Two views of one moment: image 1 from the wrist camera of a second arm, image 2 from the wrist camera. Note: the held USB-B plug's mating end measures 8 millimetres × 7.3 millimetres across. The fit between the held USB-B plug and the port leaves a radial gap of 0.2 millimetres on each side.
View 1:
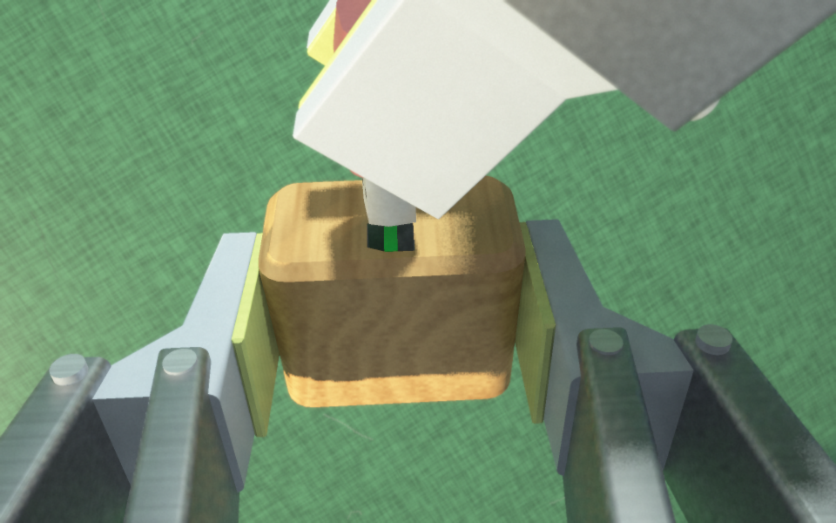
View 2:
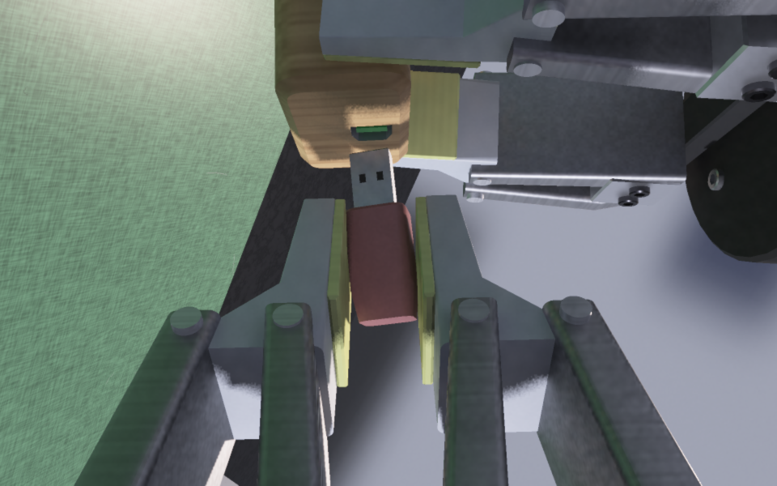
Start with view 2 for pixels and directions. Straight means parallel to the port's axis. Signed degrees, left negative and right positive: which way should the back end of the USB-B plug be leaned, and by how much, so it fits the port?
-3°
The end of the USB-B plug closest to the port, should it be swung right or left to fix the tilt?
It should be swung right.
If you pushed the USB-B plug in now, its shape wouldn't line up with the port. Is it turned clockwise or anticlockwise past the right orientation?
It's turned anticlockwise past it.
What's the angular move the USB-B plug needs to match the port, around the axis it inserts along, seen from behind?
9 degrees clockwise
